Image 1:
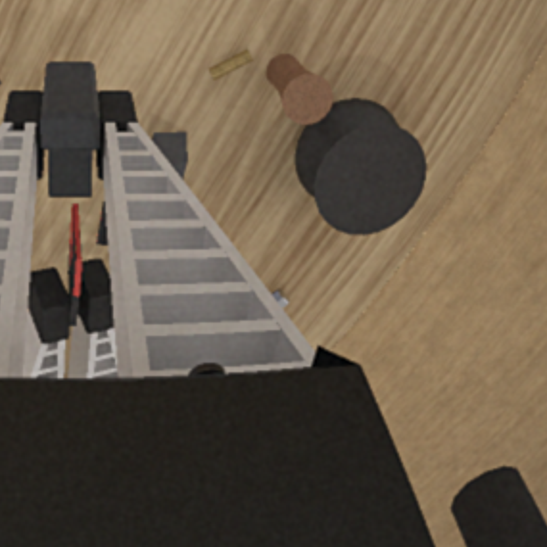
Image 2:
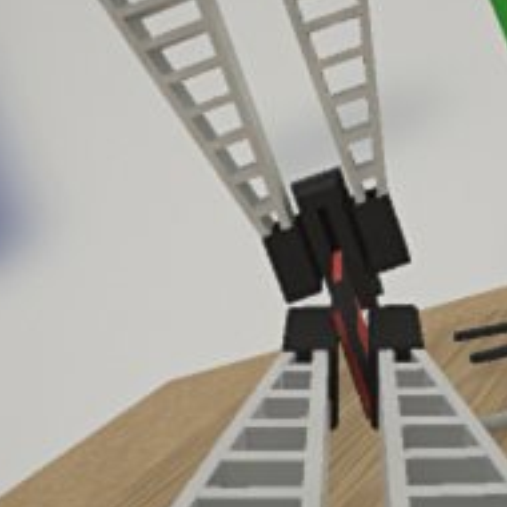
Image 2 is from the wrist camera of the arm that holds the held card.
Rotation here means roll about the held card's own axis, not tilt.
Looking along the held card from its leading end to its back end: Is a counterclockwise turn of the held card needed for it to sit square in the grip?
Yes

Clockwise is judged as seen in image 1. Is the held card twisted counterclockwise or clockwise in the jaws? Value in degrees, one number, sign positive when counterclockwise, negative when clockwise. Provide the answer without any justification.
-16

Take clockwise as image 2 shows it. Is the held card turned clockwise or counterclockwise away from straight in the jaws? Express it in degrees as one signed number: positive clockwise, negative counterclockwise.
-16

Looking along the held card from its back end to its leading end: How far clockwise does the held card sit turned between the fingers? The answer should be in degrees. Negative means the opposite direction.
-16
